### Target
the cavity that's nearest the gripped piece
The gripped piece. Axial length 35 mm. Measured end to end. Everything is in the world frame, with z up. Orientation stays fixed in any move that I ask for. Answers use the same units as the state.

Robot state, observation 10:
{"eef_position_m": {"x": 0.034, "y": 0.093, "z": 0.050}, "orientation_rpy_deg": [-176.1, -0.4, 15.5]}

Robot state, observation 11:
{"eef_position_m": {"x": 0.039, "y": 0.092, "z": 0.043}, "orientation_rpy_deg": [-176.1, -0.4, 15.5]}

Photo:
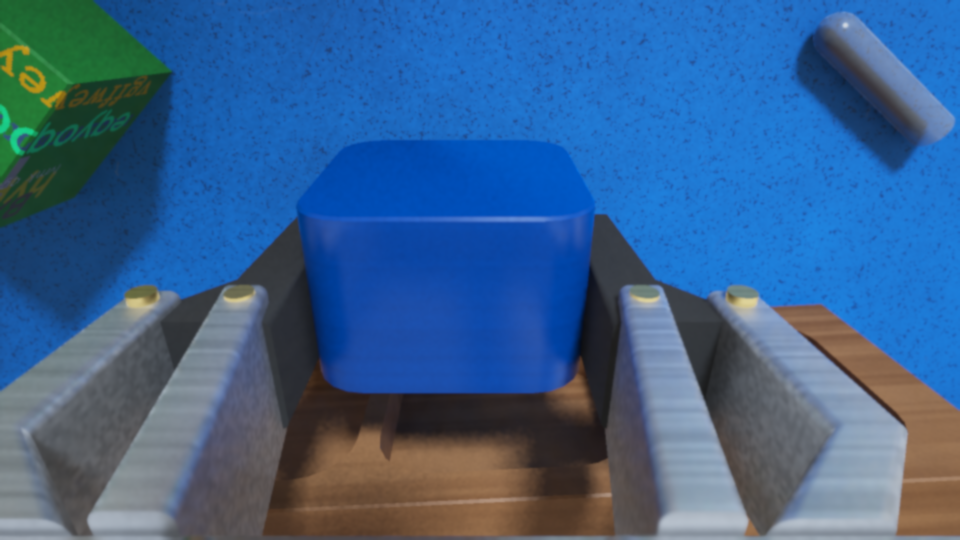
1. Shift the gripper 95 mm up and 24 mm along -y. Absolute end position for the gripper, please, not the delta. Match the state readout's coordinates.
{"x": 0.039, "y": 0.068, "z": 0.138}
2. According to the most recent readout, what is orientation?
[-176.1, -0.4, 15.5]
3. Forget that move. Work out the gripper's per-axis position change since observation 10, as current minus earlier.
{"x": 0.005, "y": -0.001, "z": -0.007}
